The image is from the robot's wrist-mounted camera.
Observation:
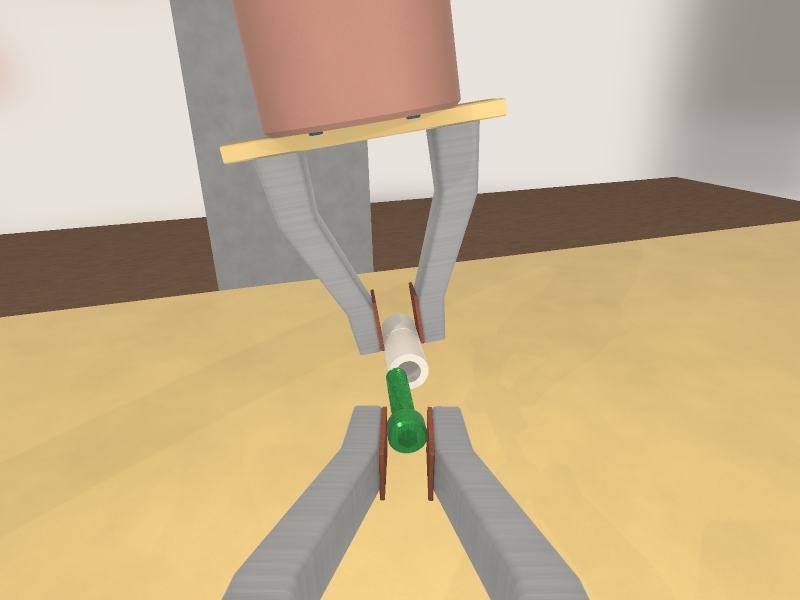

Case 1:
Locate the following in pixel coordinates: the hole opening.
(408, 372)
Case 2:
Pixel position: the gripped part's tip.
(396, 376)
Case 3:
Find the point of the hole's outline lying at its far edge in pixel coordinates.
(410, 382)
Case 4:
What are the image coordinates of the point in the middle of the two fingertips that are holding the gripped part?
(407, 428)
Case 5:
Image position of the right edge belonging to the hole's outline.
(420, 369)
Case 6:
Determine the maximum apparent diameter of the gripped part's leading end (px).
20 px
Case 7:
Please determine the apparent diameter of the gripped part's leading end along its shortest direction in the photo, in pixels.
18 px
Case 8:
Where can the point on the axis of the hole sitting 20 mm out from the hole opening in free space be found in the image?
(415, 401)
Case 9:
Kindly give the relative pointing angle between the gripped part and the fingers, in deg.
7.8°
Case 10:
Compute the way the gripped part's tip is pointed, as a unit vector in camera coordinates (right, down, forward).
[-0.10, -0.37, 0.92]
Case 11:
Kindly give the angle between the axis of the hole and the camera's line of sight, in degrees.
30.7°
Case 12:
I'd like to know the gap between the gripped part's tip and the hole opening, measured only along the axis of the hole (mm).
2.8 mm
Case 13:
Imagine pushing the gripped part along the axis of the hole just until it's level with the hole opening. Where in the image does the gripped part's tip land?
(395, 372)
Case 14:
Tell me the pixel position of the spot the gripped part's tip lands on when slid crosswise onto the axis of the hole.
(409, 375)
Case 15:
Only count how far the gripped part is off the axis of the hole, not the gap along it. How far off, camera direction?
1.0 mm too close to the camera.
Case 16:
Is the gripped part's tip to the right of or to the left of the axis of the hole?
left
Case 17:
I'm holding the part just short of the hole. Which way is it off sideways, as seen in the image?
Left.
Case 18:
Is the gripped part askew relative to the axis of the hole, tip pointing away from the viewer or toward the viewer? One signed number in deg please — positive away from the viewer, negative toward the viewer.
0.0
